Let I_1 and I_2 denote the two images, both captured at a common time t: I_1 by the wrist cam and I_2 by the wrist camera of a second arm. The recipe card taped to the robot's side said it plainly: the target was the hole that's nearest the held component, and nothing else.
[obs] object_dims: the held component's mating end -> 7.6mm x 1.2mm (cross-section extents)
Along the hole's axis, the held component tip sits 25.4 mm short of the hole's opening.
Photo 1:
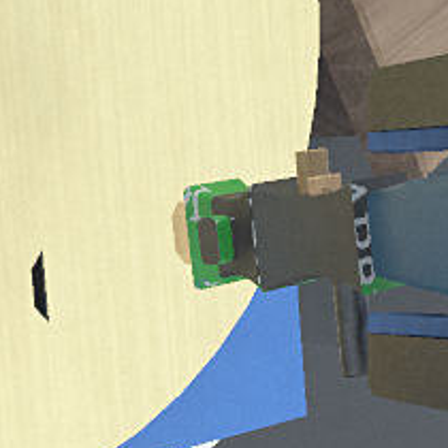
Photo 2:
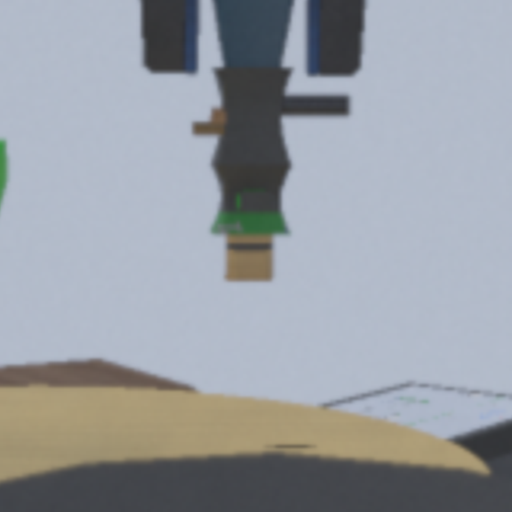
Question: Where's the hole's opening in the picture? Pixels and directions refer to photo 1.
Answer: (39, 287)
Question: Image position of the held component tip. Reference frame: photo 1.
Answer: (177, 233)
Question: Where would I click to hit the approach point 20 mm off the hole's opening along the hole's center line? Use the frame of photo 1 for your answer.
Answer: (134, 291)
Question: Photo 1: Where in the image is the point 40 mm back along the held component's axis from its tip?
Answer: (436, 232)
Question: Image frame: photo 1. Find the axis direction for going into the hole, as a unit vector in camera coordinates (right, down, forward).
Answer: [-0.73, 0.00, 0.68]
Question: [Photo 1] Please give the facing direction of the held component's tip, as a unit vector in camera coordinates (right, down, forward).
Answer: [-0.74, 0.00, 0.67]
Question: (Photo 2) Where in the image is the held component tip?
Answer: (249, 281)
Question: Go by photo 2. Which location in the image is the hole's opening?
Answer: (292, 446)
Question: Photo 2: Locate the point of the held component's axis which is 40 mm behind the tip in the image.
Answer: (252, 22)
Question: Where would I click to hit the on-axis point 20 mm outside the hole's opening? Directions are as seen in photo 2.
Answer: (294, 318)
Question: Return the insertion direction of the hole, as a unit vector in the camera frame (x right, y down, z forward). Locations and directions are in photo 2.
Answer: [-0.01, 1.00, 0.08]
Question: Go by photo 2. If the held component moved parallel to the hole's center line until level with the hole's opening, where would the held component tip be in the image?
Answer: (247, 442)
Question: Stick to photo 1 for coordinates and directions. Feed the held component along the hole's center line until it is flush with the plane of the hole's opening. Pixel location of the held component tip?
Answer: (53, 233)
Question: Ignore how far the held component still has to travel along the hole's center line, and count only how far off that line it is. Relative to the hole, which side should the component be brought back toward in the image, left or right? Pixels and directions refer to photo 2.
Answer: Right
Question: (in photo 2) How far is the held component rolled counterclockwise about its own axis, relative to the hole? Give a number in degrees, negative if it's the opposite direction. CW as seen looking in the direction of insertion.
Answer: +2
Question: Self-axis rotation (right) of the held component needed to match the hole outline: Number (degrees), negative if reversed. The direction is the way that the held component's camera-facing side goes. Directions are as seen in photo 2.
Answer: -2
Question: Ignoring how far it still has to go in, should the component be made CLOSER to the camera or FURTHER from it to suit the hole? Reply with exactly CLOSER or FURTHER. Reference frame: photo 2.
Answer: CLOSER
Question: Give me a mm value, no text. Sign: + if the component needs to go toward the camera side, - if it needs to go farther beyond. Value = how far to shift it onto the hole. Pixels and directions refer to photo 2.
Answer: 2.1
